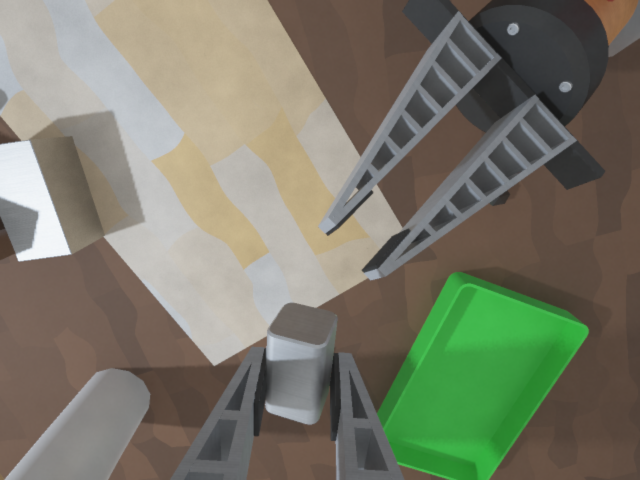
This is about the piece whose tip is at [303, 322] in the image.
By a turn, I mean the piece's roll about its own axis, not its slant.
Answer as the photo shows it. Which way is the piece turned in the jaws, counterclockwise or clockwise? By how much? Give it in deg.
Clockwise, 16 degrees

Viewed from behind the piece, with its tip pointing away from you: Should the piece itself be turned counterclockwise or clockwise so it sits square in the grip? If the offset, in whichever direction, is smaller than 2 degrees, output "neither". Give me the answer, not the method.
Clockwise

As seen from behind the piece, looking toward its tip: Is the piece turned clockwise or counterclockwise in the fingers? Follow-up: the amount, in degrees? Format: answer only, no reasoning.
Counterclockwise, 16 degrees

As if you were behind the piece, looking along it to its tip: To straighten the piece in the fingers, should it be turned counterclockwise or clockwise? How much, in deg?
Clockwise, 16 degrees
